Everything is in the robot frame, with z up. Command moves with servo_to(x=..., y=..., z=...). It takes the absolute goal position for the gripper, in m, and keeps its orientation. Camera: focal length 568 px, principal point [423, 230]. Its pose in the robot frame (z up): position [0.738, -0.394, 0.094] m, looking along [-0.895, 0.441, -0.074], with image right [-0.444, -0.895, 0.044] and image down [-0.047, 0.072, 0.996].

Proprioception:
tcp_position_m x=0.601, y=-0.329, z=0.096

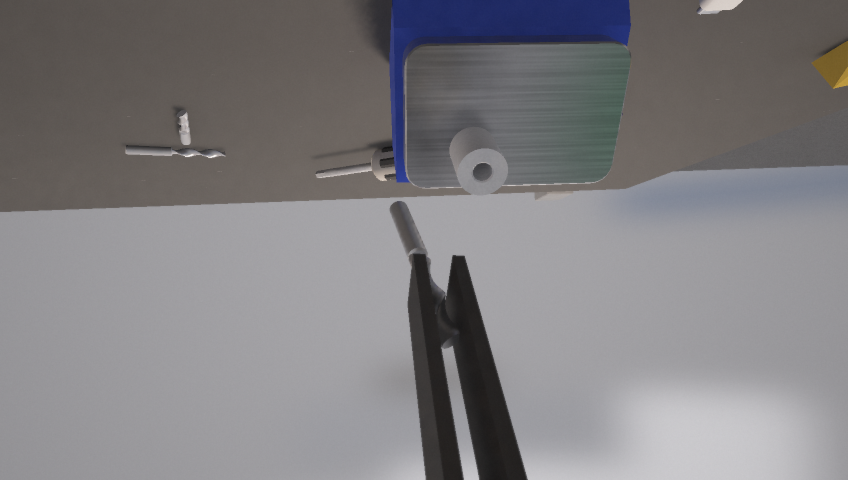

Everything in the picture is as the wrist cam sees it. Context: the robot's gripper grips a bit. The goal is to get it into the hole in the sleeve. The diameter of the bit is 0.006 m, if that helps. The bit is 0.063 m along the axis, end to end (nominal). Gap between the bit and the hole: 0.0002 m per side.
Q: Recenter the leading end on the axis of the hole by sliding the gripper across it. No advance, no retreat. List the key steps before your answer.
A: Now at x=0.601, y=-0.329, z=0.096
Move by x=-0.009, y=-0.027, z=-0.009
x: 0.601 - 0.009 = 0.592
y: -0.329 - 0.027 = -0.356
z: 0.096 - 0.009 = 0.087
Answer: servo_to(x=0.592, y=-0.356, z=0.087)

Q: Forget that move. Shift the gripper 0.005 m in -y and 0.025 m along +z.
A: servo_to(x=0.601, y=-0.334, z=0.121)
